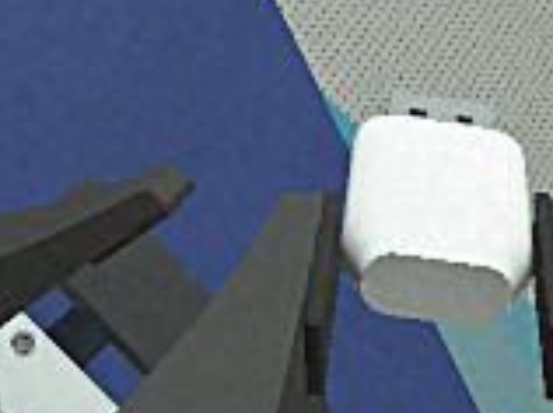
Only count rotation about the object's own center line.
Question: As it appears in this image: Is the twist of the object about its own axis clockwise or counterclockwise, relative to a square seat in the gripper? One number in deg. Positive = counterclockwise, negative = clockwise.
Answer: -8
